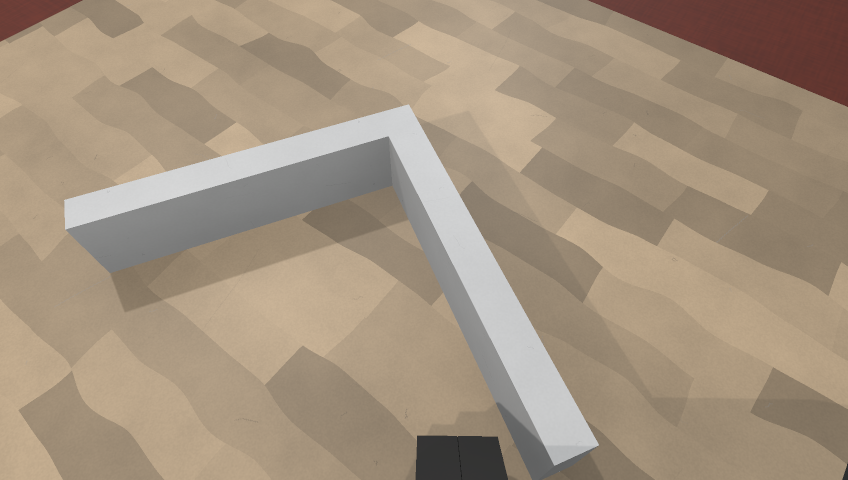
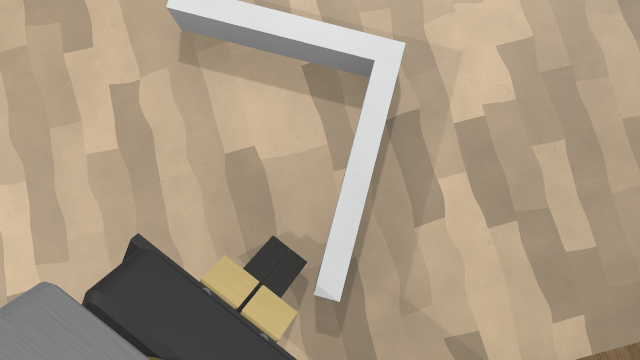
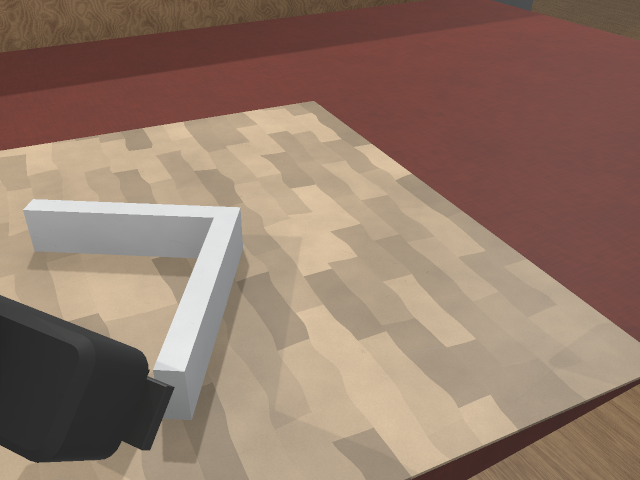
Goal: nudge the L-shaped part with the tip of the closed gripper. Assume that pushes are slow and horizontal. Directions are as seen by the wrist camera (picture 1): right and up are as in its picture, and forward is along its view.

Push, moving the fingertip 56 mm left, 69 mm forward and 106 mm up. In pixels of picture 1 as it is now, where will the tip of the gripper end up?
(321, 156)

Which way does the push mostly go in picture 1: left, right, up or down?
up

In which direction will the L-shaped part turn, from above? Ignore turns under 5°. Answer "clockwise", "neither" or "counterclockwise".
neither
